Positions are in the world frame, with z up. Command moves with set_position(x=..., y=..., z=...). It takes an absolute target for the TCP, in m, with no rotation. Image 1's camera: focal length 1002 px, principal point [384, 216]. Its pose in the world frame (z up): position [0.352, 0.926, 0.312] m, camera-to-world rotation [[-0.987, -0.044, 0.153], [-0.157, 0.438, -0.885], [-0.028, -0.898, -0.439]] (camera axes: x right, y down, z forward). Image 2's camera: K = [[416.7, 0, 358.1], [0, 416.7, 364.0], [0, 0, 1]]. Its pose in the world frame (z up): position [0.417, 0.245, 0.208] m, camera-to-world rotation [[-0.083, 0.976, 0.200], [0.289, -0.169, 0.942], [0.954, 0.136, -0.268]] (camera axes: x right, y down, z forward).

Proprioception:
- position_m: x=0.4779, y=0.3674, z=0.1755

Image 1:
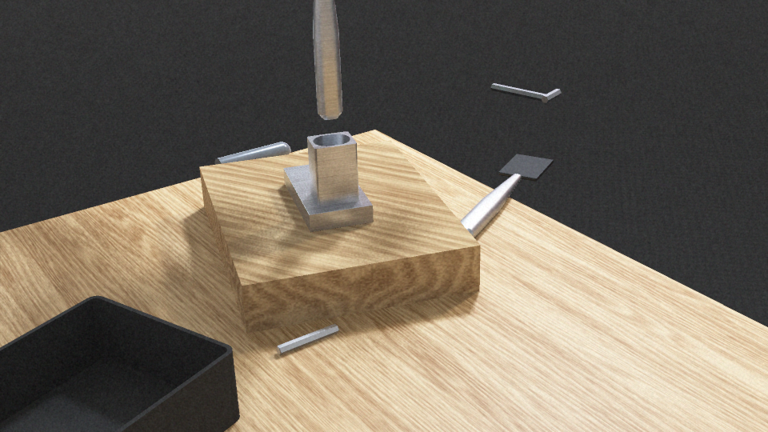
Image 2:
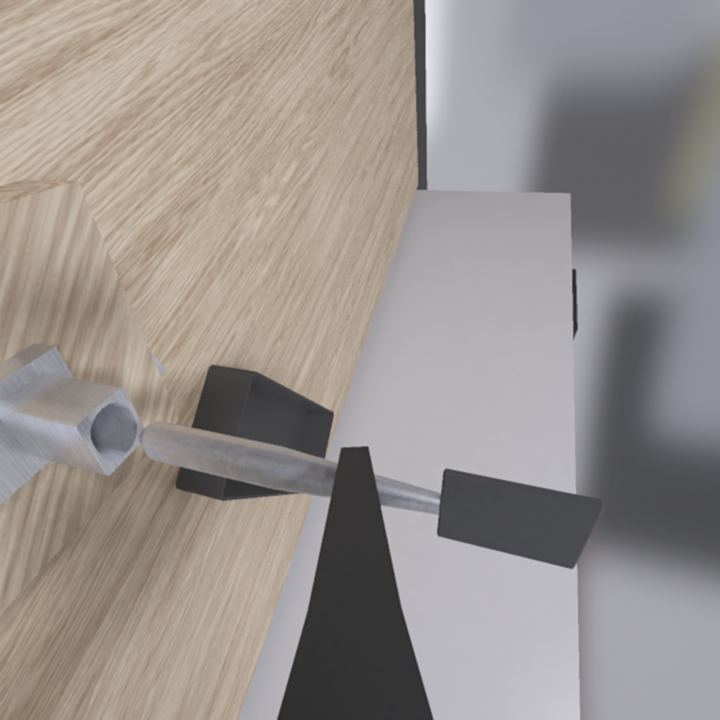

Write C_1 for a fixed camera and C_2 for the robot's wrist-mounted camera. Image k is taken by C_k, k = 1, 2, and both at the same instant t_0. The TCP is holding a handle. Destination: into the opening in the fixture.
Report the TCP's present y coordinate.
0.3674 m

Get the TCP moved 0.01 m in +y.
set_position(x=0.4779, y=0.3774, z=0.1755)
